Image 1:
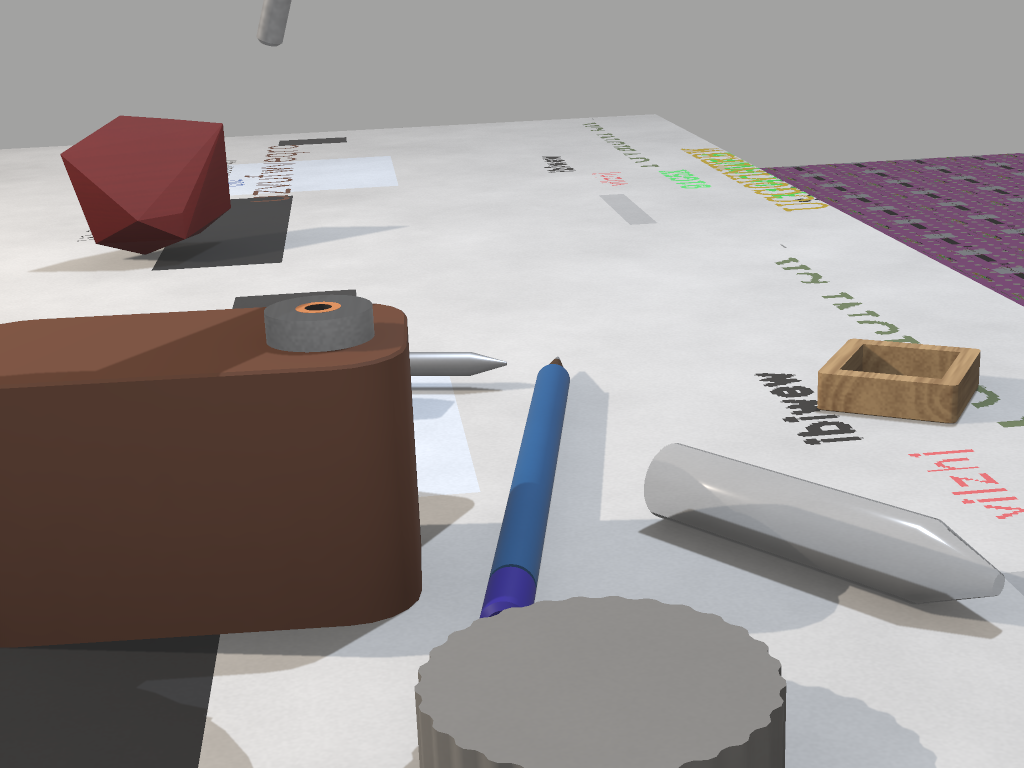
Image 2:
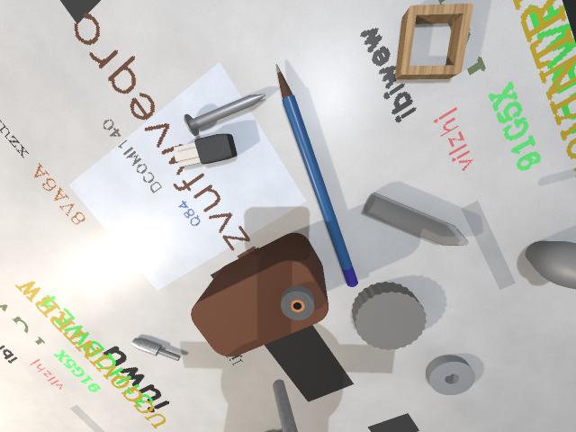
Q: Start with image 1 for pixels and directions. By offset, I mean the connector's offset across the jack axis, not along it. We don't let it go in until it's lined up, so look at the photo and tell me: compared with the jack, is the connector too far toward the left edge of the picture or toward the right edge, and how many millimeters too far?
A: Toward the left edge, 4.2 mm

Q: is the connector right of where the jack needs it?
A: no

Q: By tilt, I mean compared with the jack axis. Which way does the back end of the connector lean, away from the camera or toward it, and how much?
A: Toward the camera, 12.4 degrees.

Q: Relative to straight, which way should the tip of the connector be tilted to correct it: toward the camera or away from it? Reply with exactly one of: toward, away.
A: toward

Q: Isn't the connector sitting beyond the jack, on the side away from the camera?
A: Yes

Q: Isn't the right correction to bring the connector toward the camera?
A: Yes

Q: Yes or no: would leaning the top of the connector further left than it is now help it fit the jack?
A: yes

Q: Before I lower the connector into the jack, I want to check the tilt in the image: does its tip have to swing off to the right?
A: Yes

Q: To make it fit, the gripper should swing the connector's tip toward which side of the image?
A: Right
